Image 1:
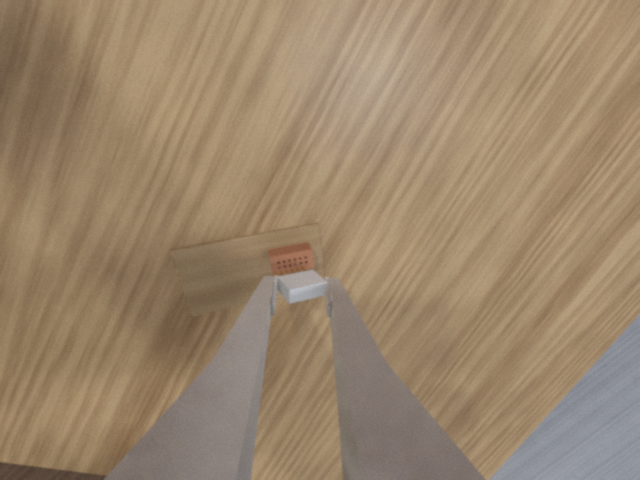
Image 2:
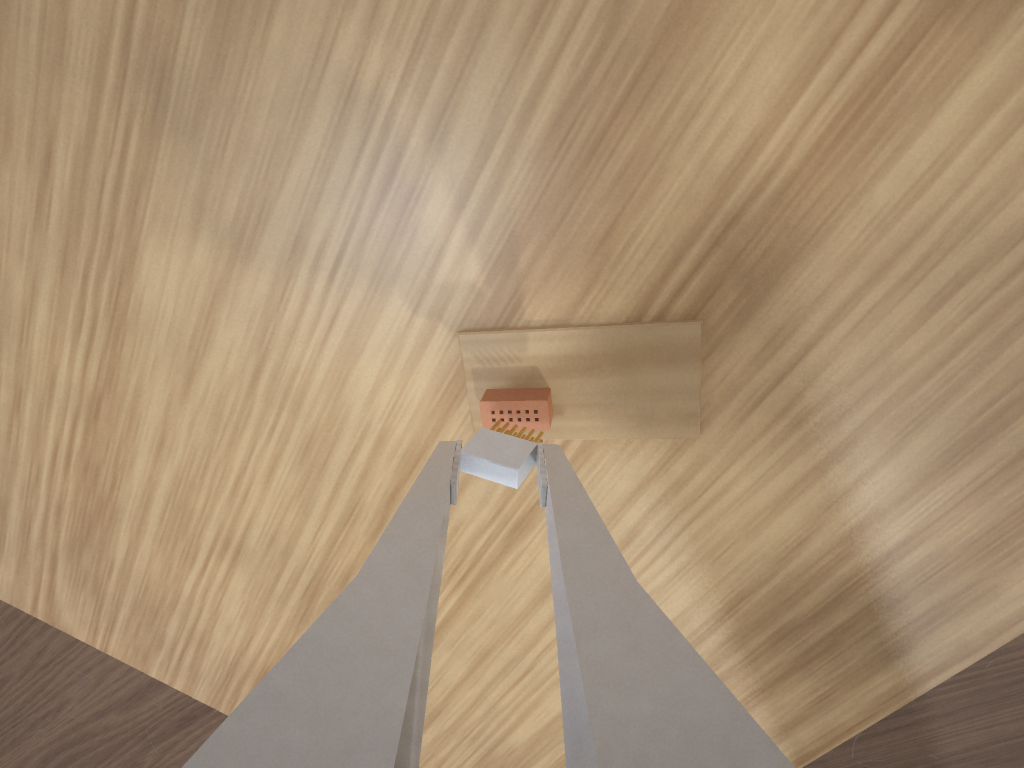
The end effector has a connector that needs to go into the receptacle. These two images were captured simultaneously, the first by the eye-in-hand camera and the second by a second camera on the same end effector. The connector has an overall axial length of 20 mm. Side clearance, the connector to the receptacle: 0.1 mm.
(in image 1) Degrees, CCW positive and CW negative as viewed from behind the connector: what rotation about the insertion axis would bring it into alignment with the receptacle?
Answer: 9°
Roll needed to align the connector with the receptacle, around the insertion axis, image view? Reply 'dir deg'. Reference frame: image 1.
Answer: ccw 9
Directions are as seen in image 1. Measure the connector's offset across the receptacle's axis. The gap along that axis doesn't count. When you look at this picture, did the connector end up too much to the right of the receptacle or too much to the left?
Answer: left
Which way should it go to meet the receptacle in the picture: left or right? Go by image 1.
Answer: Right
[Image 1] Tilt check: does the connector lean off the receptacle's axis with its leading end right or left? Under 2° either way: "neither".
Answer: left
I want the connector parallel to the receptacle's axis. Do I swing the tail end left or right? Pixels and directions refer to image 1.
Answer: left
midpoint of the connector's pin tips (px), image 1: (288, 272)
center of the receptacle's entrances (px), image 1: (292, 262)
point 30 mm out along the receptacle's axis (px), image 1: (304, 297)
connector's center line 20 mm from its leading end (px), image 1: (308, 292)
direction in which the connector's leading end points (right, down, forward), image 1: [-0.45, -0.33, 0.83]
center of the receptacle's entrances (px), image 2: (514, 416)
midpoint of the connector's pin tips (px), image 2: (520, 430)
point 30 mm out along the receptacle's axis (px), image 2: (493, 476)
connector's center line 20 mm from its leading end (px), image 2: (487, 470)
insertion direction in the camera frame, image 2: [0.17, -0.43, 0.89]
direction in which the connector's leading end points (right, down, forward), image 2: [0.41, -0.42, 0.81]
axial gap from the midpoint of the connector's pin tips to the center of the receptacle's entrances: 8 mm
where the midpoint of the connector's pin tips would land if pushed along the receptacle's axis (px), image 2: (525, 416)
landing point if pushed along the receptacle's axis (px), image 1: (285, 263)
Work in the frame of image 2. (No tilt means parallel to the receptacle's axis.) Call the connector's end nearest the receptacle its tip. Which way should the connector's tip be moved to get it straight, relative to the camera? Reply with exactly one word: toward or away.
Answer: away
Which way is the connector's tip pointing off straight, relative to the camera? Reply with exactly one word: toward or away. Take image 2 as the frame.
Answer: toward
